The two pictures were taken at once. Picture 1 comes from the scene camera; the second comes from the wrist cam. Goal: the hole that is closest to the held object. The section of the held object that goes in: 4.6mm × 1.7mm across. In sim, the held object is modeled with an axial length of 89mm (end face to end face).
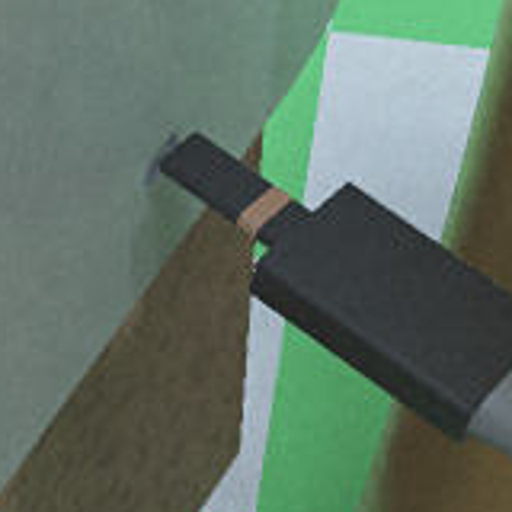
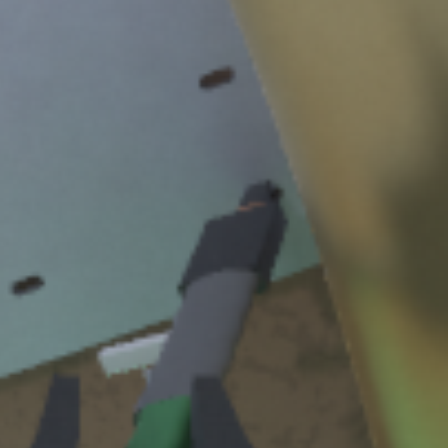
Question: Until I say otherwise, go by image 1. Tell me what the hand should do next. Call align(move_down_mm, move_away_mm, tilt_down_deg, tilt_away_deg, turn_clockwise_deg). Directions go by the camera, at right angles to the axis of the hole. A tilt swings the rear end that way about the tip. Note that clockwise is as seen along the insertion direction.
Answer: align(1.2, 1.5, -13, 4, 0)
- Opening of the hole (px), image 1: (161, 161)
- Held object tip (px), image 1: (178, 150)
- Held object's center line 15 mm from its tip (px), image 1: (341, 266)
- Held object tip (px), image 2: (259, 188)
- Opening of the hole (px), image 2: (265, 197)
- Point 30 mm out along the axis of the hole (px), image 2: (268, 260)
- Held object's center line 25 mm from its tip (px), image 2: (228, 270)
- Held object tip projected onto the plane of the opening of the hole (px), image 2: (259, 185)
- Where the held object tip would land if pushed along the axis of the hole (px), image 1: (160, 144)
